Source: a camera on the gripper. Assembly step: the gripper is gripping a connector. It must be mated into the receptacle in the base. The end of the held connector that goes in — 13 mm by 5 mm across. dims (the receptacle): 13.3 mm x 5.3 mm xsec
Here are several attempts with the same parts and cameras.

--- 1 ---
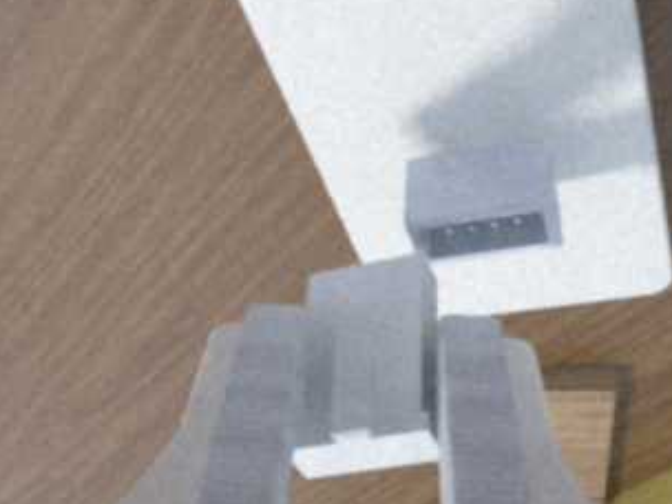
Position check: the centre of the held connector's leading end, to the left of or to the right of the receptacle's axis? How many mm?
11.9 mm left

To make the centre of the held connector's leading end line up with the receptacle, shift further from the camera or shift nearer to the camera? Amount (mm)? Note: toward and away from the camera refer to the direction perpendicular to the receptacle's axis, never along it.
2.9 mm nearer

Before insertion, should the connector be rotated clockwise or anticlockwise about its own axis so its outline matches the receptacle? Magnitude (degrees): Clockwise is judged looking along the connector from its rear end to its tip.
5° clockwise

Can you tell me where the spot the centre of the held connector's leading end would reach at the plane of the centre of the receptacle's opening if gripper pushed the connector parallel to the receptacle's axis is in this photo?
[374, 252]

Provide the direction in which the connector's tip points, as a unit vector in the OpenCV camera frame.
[0.07, -0.72, 0.69]

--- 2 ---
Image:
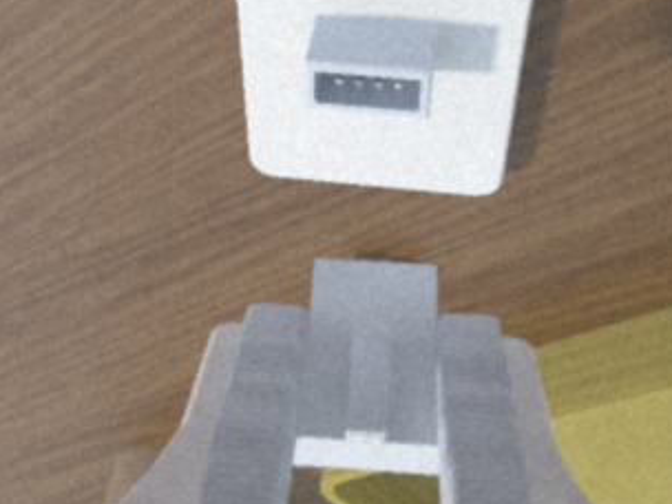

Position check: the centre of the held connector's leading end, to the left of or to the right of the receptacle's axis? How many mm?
4.0 mm right

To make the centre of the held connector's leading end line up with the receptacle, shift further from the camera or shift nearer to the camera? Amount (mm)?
2.2 mm nearer

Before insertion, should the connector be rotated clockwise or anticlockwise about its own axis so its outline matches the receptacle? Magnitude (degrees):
0°

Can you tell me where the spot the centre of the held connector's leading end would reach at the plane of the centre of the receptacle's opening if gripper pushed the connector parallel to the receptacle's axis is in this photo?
[396, 109]

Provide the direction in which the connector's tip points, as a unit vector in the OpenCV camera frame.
[0.08, -0.72, 0.69]

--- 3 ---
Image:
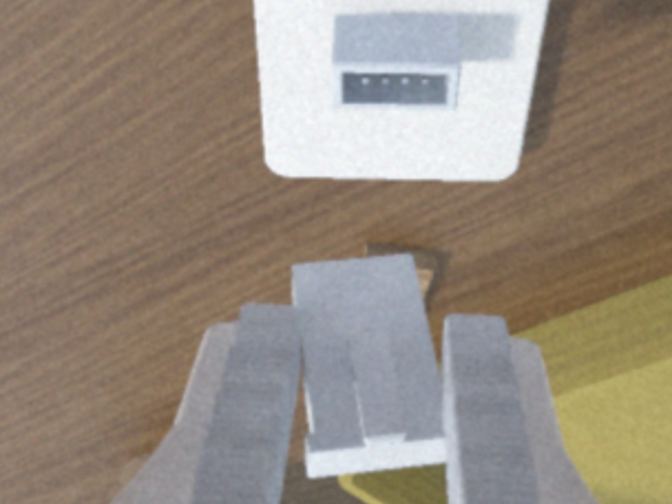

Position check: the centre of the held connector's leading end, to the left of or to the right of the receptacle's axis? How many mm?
5.1 mm left

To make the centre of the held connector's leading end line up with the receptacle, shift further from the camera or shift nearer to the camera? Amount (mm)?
1.5 mm nearer

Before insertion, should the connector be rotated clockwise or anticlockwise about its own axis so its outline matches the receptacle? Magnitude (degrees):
1° anticlockwise

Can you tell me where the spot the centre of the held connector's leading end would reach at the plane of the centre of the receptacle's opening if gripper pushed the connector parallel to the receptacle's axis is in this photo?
[354, 97]

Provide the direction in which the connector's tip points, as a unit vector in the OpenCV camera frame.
[-0.12, -0.76, 0.64]

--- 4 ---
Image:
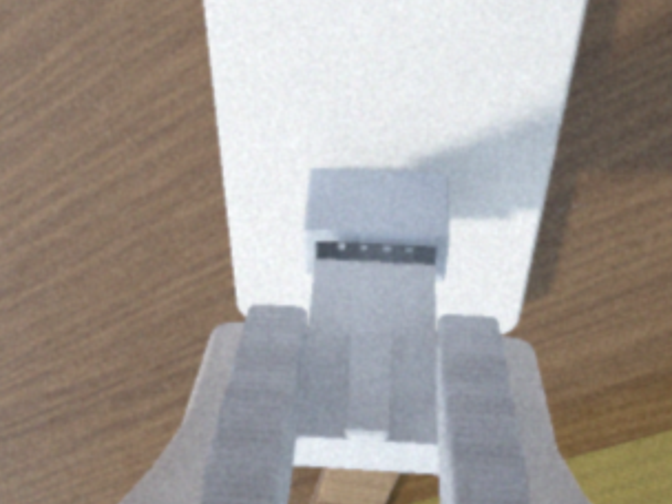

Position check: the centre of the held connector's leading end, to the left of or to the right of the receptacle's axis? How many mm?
0.0 mm

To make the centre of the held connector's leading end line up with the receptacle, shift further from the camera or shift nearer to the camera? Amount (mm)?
0.0 mm

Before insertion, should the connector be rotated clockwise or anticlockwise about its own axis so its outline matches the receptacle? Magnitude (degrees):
0°

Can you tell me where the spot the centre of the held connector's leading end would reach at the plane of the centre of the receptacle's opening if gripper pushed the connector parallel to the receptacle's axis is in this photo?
[375, 258]

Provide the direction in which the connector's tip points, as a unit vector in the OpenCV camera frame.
[0.07, -0.72, 0.69]

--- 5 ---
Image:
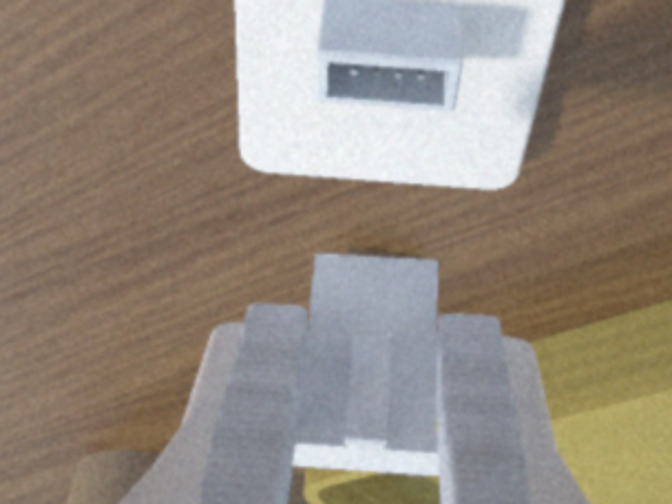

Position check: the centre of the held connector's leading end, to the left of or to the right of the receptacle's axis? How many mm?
0.3 mm left

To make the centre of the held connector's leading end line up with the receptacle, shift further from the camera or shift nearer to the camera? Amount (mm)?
11.6 mm nearer

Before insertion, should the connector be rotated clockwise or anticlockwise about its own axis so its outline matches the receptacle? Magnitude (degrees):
3° clockwise

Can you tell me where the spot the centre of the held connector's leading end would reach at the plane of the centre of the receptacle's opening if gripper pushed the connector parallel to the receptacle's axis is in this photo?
[380, 154]

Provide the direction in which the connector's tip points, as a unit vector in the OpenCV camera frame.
[0.08, -0.79, 0.61]

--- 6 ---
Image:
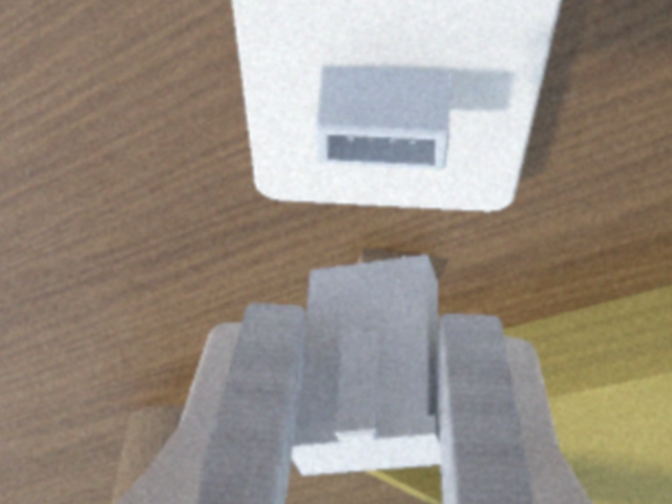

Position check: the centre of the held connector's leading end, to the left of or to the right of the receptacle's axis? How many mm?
0.1 mm left

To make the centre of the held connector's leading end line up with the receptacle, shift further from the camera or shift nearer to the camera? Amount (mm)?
2.4 mm further

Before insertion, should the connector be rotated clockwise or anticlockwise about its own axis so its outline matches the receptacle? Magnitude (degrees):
16° clockwise

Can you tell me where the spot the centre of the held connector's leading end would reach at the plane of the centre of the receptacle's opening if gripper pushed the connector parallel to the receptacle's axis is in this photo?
[381, 138]

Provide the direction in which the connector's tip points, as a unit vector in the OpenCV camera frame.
[0.07, -0.72, 0.69]

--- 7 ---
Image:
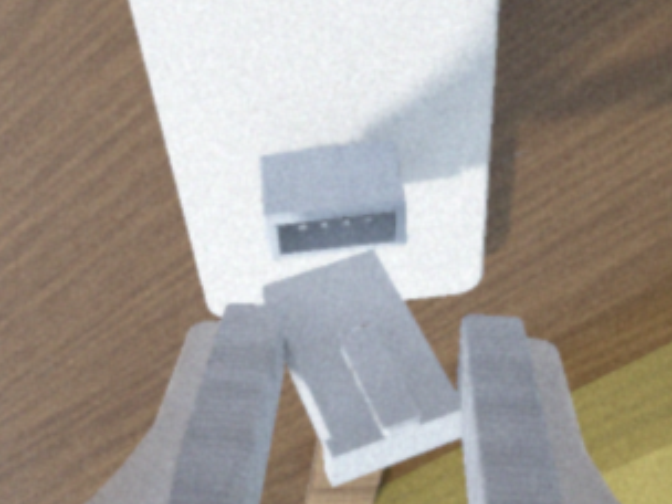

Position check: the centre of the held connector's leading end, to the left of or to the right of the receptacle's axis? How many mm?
2.7 mm left

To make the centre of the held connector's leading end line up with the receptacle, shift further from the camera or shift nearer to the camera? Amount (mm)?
0.4 mm nearer

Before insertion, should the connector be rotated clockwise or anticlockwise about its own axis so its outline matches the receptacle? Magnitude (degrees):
4° anticlockwise

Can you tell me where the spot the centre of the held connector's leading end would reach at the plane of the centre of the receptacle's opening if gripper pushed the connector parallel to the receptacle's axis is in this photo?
[313, 238]

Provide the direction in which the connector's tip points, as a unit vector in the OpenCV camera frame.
[-0.37, -0.66, 0.65]

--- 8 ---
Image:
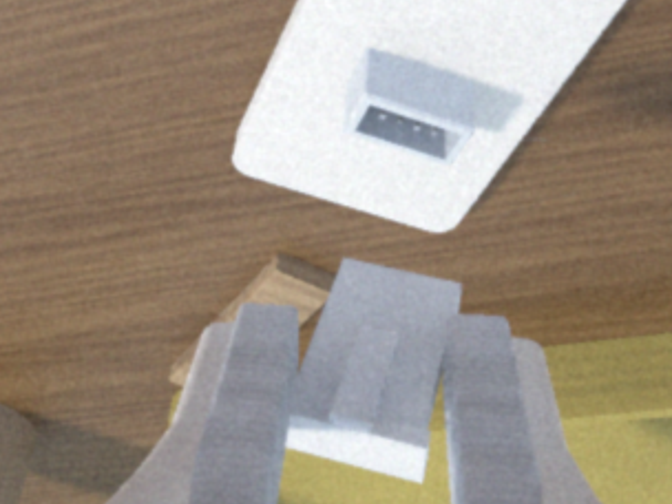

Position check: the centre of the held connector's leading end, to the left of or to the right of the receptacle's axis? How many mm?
0.5 mm left

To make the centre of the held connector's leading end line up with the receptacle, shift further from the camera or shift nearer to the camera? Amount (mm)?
5.7 mm further

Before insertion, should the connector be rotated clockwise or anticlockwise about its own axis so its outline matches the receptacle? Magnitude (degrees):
21° clockwise

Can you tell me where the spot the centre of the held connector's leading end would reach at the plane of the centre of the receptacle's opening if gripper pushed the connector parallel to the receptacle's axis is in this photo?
[405, 101]

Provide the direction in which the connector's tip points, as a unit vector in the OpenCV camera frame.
[0.29, -0.62, 0.73]
